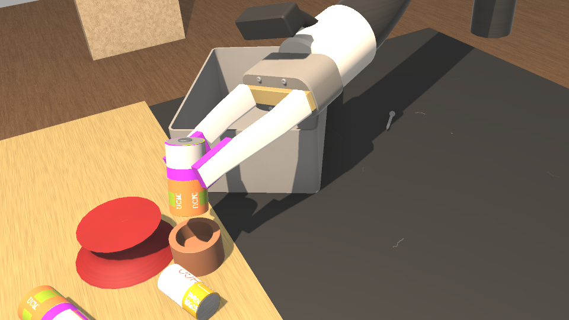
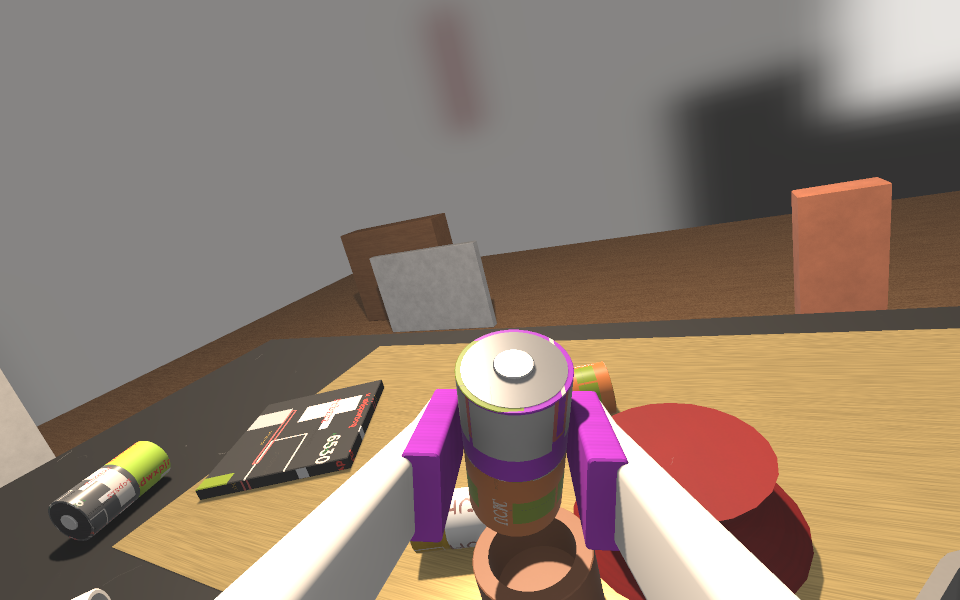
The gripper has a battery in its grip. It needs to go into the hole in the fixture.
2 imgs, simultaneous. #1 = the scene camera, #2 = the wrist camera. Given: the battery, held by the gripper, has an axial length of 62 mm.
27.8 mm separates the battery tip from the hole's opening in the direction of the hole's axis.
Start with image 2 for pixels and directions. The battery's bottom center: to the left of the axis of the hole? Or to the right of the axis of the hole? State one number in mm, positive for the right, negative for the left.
-0.3
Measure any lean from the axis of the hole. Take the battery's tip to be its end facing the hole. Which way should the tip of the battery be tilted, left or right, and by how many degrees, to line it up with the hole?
Right, 8 degrees
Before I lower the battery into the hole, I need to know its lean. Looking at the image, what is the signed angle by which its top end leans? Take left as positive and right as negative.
-8°
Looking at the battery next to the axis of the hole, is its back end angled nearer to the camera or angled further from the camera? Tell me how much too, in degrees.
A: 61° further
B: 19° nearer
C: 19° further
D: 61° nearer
B
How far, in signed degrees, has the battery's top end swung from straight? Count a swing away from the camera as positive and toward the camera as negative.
-19°
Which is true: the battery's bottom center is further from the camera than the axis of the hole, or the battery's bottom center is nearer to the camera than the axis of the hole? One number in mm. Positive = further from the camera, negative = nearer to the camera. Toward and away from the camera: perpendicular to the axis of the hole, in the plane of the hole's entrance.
0.0
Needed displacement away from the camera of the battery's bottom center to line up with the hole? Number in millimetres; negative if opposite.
0.0
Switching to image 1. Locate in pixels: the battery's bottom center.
(189,210)
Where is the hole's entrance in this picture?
(194,234)
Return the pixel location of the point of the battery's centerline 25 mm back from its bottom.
(187,182)
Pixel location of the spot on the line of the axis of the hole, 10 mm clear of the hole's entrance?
(192,225)
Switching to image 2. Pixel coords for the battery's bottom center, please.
(515,490)
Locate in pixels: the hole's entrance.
(531,549)
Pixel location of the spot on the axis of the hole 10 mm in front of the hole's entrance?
(526,528)
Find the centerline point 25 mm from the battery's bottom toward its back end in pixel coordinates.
(514,446)
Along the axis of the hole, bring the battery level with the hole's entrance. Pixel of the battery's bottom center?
(530,549)
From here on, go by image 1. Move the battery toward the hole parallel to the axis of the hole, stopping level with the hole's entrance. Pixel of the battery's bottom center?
(194,234)
